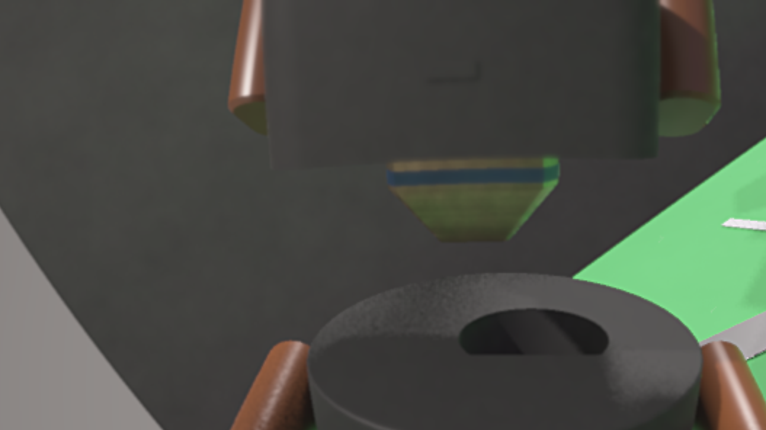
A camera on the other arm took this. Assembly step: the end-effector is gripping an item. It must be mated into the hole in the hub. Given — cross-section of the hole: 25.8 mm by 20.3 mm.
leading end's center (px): x=474, y=237
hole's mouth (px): x=533, y=336
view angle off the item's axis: 77.7 degrees
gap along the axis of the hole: 18.8 mm
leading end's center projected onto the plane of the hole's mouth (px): x=477, y=348
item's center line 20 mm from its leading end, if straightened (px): x=472, y=106
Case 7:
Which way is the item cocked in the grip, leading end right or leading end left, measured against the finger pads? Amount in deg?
1.5 degrees right
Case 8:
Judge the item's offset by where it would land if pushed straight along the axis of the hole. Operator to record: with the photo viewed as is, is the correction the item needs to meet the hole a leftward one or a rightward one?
Rightward
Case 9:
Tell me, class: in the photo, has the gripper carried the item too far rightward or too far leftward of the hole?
It has carried it too far leftward.
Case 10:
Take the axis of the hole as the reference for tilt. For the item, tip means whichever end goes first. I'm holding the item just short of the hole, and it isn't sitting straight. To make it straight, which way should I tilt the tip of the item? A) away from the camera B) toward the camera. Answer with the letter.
A
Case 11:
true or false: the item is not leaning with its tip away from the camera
true
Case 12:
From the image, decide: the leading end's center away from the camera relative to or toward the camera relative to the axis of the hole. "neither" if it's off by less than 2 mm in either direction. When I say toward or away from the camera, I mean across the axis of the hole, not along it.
toward
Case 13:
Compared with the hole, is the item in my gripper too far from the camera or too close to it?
It's too close to the camera.
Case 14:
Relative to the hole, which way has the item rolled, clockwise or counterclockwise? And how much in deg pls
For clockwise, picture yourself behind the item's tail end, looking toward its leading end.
1.3 degrees clockwise
